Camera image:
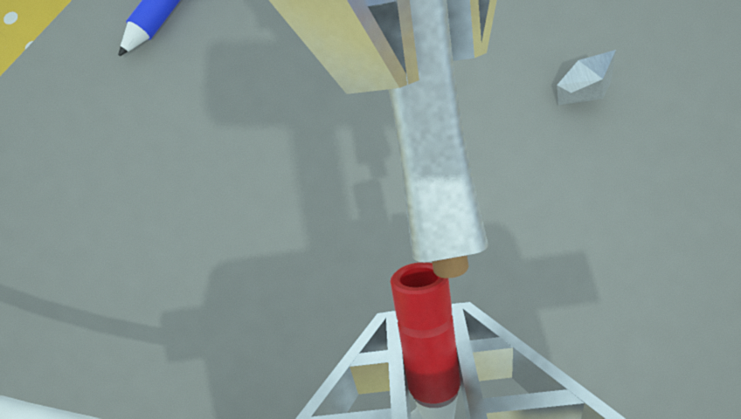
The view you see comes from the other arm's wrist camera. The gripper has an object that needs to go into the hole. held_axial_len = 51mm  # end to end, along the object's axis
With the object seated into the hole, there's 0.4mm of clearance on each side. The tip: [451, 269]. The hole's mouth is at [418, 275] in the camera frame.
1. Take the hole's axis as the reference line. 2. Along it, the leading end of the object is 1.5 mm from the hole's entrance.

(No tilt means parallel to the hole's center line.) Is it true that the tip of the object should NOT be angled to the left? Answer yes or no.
no

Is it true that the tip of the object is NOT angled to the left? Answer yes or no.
yes

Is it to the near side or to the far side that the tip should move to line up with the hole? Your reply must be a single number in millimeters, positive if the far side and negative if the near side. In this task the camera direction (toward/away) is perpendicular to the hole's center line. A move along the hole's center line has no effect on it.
1.6

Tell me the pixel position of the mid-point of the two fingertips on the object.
[422, 71]

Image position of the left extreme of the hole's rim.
[399, 277]

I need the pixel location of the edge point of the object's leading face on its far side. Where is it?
[449, 260]

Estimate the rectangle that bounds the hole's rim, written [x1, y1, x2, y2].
[399, 265, 438, 286]

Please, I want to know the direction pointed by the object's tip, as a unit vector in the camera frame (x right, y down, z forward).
[0.21, 0.90, 0.38]

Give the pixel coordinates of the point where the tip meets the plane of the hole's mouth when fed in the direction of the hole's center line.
[452, 277]

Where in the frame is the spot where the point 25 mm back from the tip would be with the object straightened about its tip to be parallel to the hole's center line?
[433, 109]

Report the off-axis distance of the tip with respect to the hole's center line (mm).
5.4 mm
